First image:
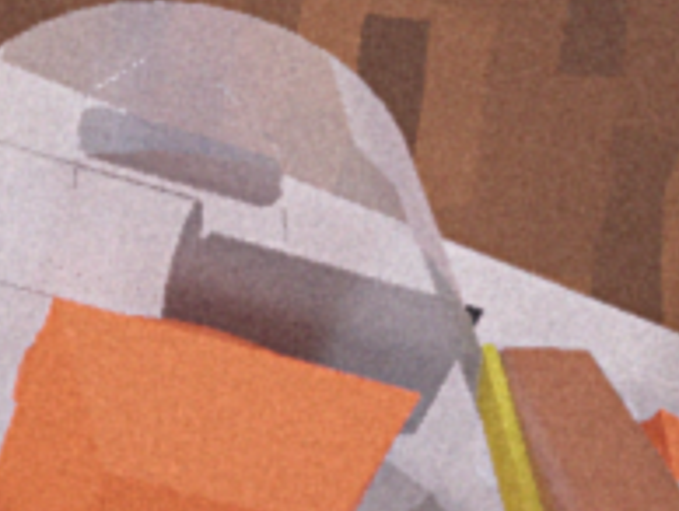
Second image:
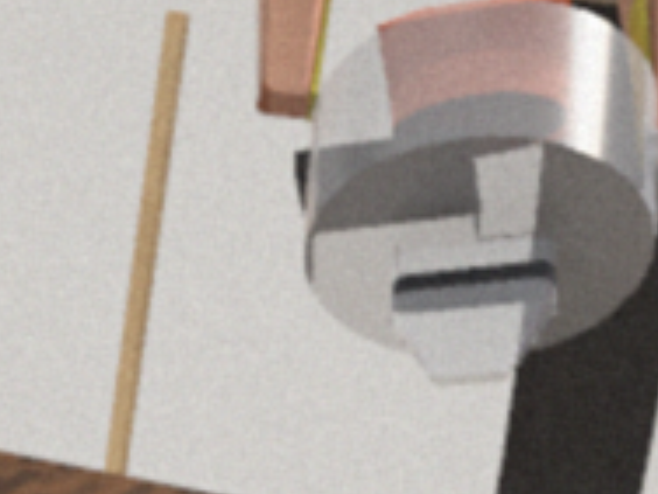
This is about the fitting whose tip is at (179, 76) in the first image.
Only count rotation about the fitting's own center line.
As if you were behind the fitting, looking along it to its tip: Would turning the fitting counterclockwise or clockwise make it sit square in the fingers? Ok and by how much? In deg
19° counterclockwise

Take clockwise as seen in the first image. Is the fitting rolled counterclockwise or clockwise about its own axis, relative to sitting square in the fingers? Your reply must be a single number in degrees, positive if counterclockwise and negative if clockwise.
-19

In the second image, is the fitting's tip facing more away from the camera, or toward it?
toward
